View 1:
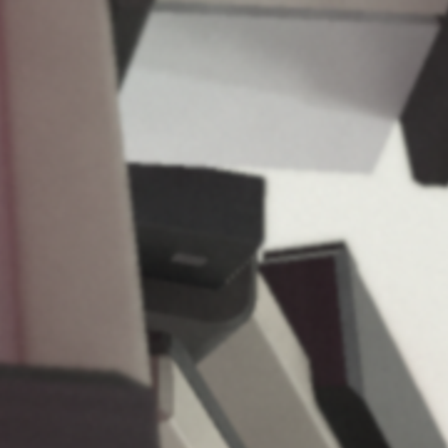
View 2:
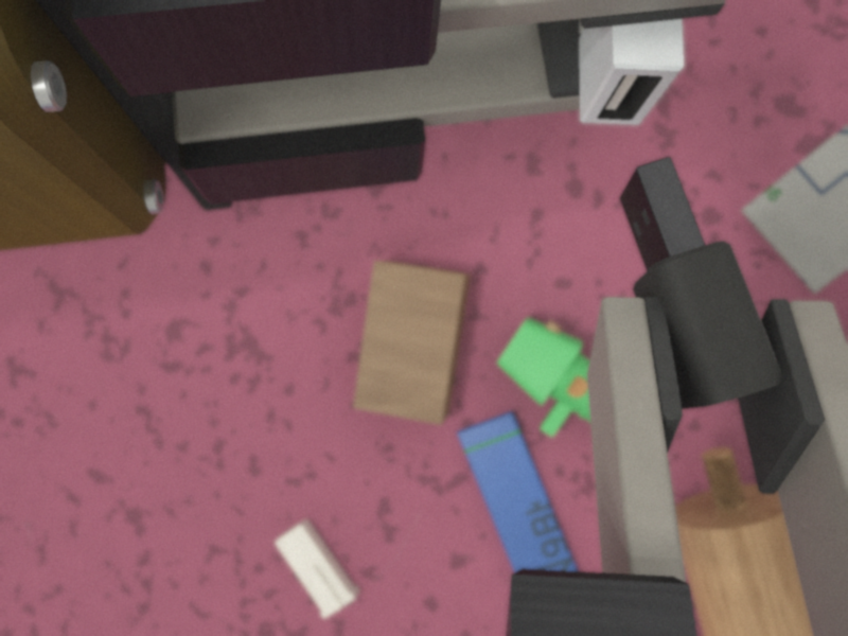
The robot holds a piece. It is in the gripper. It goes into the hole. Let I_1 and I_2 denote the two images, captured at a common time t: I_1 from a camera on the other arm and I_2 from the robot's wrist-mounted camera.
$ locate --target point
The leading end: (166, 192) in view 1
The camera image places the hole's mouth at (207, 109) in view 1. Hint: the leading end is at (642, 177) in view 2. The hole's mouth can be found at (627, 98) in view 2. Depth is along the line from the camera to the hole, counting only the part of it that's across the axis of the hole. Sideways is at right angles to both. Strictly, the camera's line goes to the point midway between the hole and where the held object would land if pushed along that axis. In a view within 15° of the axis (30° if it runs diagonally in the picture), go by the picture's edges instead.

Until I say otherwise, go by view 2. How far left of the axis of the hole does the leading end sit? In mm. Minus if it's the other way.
-1.6

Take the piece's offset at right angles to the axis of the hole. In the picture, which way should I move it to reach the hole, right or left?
left

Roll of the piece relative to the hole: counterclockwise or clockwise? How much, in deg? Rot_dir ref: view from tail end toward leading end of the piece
counterclockwise, 7°

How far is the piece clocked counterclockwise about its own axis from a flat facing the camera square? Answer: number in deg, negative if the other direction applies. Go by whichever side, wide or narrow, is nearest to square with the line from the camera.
-17

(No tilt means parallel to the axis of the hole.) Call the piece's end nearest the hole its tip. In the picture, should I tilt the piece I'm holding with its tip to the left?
No

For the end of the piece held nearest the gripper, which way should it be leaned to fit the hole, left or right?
left

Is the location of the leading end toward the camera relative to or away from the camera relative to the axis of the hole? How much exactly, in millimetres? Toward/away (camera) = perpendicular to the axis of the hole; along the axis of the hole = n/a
away, 0.6 mm
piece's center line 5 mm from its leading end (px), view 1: (150, 214)
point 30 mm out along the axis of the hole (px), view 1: (119, 379)
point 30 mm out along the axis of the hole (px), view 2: (632, 325)
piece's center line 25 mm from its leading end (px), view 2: (714, 362)
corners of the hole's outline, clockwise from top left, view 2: (623, 74), (664, 76), (631, 120), (595, 118)
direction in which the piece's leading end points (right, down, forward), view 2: [-0.30, -0.94, 0.17]
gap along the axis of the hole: 10.6 mm
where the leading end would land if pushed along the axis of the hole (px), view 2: (640, 99)
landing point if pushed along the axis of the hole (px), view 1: (201, 85)

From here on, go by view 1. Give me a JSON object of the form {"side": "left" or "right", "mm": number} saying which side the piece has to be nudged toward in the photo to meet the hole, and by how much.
{"side": "right", "mm": 0.7}

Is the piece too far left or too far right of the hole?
left
